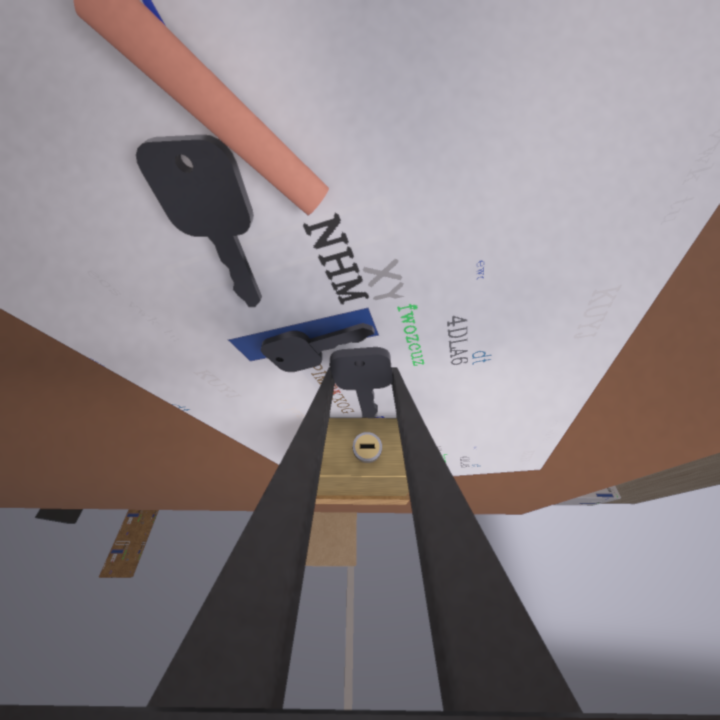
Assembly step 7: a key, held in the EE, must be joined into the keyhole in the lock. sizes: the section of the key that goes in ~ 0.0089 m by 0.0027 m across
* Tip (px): [371, 416]
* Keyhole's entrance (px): [367, 446]
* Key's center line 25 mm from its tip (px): [366, 390]
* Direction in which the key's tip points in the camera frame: [0.13, 0.60, 0.79]
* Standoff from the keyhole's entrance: 36.0 mm
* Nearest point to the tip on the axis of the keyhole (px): [369, 421]
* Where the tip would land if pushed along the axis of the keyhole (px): [369, 441]
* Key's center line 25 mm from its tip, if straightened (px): [374, 391]

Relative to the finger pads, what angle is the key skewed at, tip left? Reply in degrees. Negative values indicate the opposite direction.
-7

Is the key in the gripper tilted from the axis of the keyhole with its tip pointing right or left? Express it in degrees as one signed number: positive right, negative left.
8

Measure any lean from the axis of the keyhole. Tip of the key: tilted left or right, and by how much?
Right by 8°

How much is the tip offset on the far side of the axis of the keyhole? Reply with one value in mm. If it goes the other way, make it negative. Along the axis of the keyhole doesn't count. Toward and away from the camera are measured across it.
2.8

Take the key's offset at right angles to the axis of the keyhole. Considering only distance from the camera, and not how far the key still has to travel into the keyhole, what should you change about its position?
Move it closer to the camera

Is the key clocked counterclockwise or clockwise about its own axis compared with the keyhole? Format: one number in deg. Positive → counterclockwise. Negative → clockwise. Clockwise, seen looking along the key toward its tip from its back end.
0
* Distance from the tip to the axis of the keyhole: 3.0 mm
